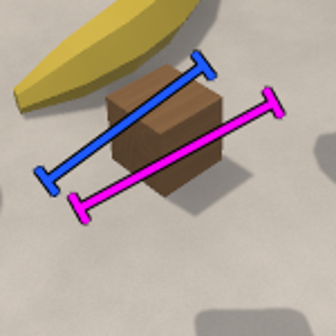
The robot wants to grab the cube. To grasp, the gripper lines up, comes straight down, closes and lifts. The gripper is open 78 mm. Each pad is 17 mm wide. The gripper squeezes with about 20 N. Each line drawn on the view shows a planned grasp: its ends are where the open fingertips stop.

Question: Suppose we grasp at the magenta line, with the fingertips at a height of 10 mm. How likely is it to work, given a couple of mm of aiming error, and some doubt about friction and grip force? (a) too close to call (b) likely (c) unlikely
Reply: b
